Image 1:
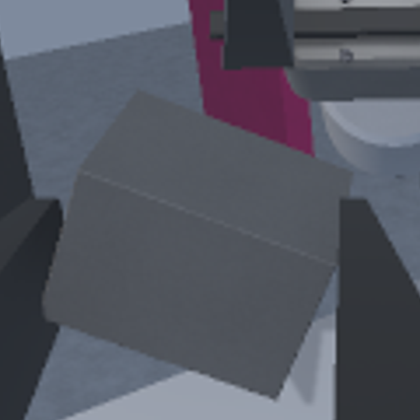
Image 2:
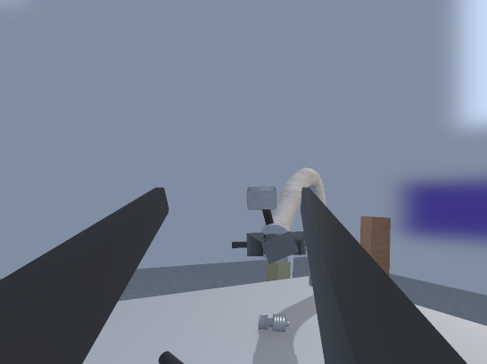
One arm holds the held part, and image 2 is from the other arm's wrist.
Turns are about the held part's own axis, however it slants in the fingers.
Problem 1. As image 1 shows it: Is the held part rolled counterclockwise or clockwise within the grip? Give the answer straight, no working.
Clockwise
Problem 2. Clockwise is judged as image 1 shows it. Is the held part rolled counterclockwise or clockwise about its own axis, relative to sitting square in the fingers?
Clockwise
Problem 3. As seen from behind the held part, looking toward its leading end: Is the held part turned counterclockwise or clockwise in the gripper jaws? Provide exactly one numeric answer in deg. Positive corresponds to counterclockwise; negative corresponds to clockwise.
-21.1
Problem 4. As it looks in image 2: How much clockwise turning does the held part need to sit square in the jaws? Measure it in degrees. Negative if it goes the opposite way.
21.1
